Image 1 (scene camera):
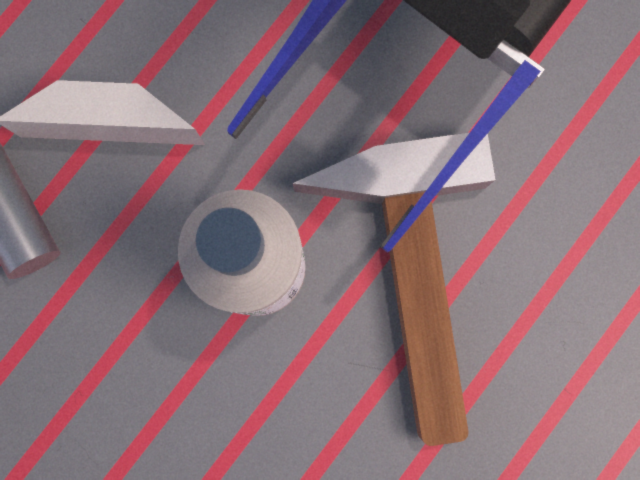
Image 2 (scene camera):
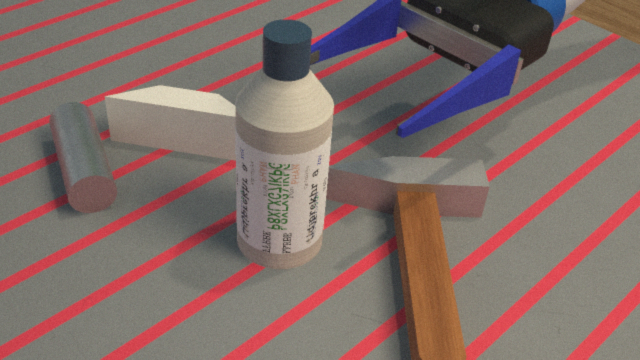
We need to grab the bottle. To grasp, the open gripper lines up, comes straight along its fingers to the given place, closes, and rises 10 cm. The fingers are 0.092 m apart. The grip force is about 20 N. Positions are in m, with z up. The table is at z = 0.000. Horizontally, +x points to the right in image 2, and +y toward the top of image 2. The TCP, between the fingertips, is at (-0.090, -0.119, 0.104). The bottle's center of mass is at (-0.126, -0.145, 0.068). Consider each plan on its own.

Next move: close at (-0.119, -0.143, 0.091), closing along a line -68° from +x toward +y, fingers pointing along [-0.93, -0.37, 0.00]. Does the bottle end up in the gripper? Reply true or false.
true

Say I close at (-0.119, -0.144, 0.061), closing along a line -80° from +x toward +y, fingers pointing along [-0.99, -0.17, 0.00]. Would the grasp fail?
No.

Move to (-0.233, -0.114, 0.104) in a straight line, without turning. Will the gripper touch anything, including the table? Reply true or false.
true

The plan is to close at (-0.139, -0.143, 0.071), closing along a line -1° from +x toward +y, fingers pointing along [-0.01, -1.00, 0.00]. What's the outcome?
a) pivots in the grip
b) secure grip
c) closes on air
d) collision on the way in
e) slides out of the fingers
b

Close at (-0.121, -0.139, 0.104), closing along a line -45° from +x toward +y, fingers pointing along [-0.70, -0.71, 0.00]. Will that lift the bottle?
Yes

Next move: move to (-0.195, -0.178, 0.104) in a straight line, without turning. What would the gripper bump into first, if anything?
The bottle
